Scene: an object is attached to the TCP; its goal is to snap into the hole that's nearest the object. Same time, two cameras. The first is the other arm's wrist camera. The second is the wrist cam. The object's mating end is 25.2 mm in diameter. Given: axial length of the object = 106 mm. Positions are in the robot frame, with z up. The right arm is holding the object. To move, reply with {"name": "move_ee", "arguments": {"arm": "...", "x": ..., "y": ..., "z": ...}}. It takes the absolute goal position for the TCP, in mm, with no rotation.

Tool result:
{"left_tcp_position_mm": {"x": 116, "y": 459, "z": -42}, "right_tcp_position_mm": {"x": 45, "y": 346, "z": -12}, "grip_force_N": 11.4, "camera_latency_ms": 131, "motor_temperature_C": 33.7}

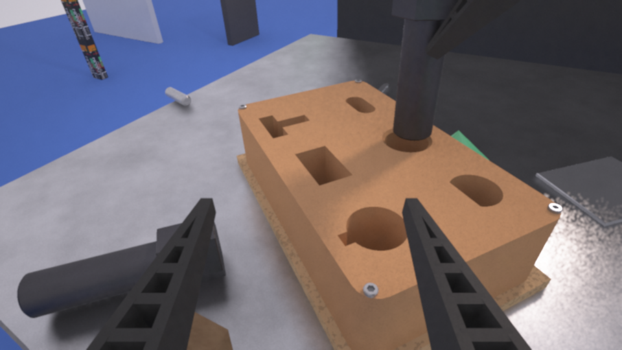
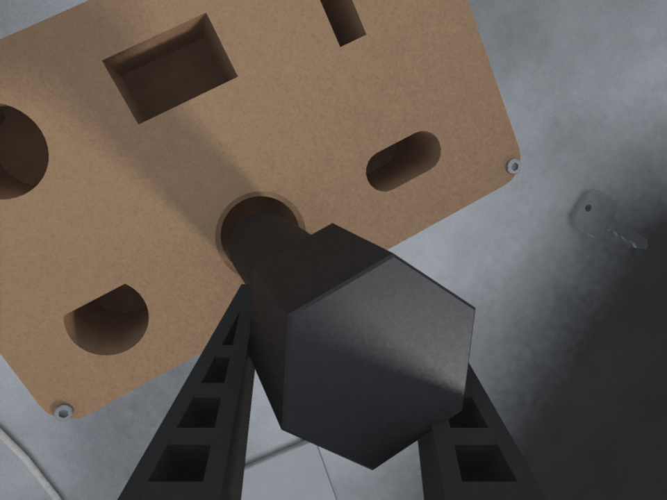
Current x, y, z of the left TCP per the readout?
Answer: {"x": 116, "y": 459, "z": -42}
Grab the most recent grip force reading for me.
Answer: 11.4 N
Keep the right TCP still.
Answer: {"name": "move_ee", "arguments": {"arm": "right", "x": 45, "y": 346, "z": -12}}
